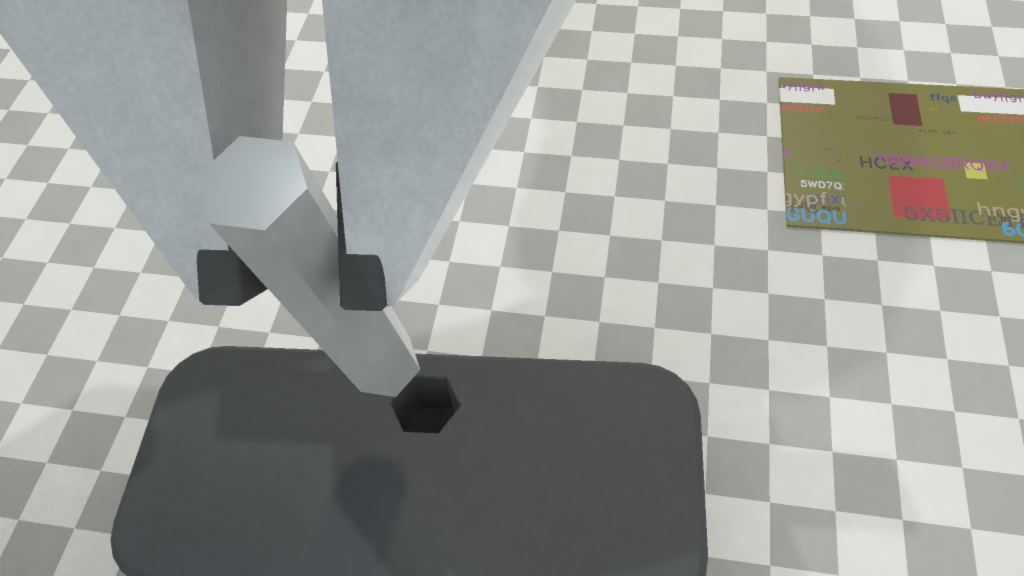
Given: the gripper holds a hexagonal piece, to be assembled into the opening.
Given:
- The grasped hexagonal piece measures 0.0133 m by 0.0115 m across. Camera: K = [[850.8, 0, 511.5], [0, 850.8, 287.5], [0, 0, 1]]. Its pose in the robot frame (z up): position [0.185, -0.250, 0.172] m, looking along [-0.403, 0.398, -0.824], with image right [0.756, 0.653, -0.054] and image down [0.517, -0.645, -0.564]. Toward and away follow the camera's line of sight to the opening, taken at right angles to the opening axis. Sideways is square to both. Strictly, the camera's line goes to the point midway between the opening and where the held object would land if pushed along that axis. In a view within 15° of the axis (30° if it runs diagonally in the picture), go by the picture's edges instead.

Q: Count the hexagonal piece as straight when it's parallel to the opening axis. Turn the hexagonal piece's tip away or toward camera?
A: toward

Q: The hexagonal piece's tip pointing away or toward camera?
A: away

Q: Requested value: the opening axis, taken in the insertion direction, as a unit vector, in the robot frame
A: [0.00, 0.00, -1.00]

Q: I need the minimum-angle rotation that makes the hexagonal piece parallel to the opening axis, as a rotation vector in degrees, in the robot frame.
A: [-10, -5, 0]

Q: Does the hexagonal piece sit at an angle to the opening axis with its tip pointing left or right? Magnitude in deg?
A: right, 6°

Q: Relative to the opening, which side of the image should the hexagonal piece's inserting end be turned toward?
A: Left

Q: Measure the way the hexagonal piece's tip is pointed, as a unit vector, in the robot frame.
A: [-0.10, 0.17, -0.98]

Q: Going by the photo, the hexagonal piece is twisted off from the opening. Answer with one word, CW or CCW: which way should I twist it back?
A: CCW

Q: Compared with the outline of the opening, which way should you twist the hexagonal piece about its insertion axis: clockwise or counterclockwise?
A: Twist it counterclockwise.

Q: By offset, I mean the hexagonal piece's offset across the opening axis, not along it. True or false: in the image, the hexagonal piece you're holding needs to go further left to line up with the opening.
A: False

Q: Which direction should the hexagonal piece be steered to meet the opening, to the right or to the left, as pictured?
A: It should be steered to the right.

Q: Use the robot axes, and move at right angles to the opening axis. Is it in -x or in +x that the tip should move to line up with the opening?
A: +x
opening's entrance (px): (424, 404)
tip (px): (385, 364)
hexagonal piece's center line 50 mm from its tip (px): (298, 245)
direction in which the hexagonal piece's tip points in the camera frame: [0.09, 0.39, 0.91]
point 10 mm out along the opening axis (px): (417, 380)
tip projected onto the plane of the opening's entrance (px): (400, 405)
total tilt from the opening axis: 11°
